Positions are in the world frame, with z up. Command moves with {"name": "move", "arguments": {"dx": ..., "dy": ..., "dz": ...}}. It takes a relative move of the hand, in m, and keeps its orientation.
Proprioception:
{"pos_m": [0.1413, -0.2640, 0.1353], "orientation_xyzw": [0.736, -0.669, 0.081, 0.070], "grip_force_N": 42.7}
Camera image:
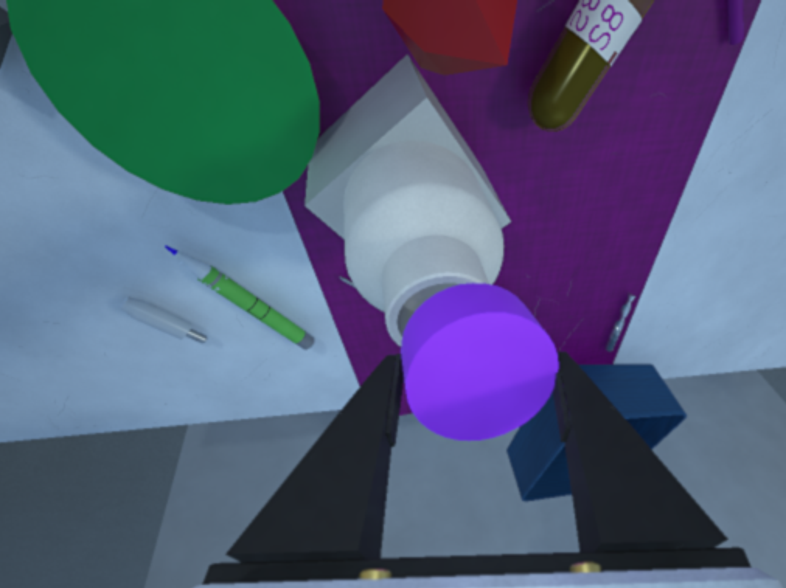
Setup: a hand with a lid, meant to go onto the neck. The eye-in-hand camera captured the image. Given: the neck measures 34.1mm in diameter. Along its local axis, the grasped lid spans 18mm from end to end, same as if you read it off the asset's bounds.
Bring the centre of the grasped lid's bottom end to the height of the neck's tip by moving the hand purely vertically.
{"name": "move", "arguments": {"dx": 0.0000, "dy": 0.0000, "dz": -0.0121}}
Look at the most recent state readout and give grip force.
42.7 N
